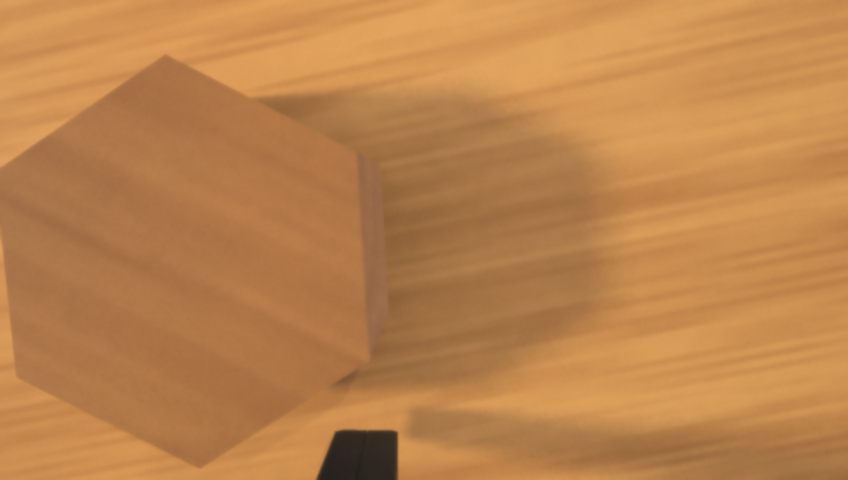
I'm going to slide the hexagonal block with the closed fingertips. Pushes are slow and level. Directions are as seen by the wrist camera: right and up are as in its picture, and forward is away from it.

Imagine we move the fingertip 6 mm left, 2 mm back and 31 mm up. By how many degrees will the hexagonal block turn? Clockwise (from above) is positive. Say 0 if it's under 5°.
-16

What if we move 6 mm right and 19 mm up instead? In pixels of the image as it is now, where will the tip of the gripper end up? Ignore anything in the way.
[397, 347]
